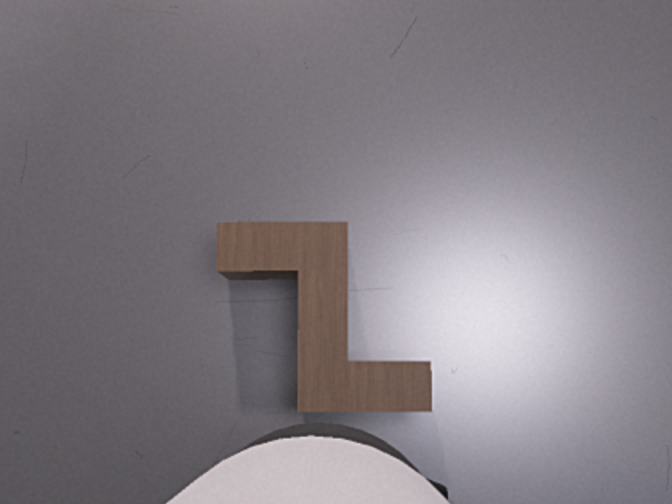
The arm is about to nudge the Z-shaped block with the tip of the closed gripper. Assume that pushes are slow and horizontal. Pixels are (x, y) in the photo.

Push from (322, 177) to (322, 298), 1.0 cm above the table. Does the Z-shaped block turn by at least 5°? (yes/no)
no
